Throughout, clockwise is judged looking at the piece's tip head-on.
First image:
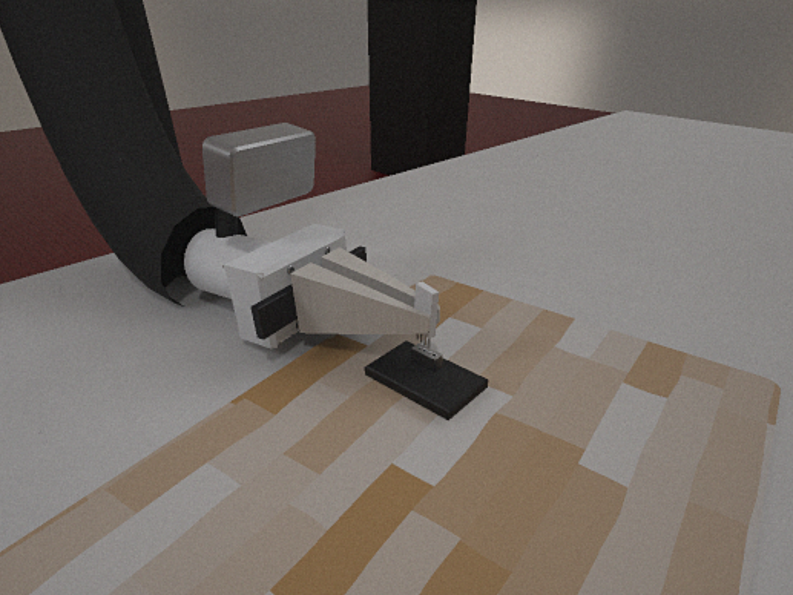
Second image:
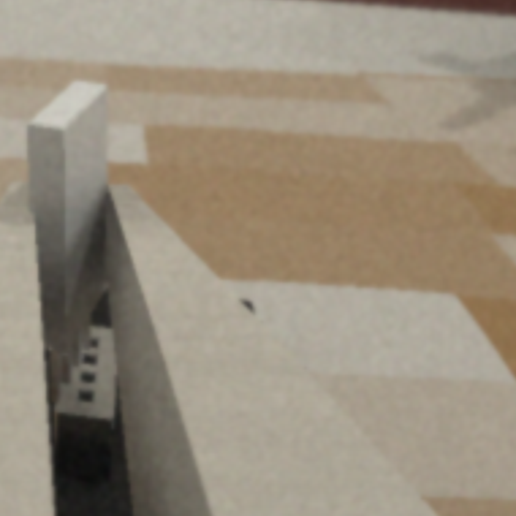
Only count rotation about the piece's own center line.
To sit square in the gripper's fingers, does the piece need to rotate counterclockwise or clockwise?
clockwise
